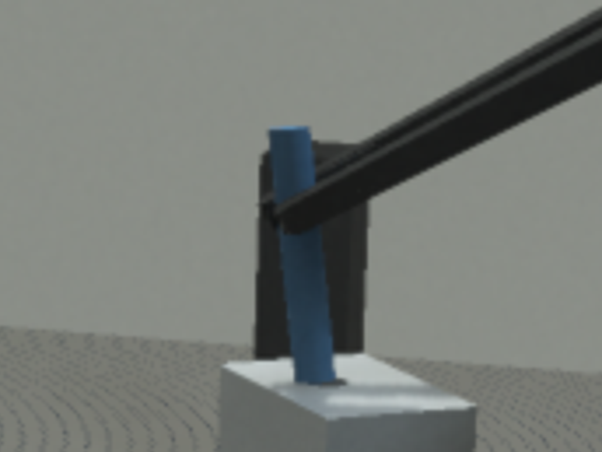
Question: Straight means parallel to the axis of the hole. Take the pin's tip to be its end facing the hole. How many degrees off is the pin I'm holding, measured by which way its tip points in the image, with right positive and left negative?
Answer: 8.0°

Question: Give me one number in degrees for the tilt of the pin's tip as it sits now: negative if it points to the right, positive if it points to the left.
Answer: -8.0°

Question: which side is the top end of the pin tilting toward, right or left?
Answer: left

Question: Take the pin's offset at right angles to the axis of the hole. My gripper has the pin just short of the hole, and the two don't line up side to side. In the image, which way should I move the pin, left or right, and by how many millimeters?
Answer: Right, 1 mm

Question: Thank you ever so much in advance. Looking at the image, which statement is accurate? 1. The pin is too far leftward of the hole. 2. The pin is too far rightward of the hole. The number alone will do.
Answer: 1
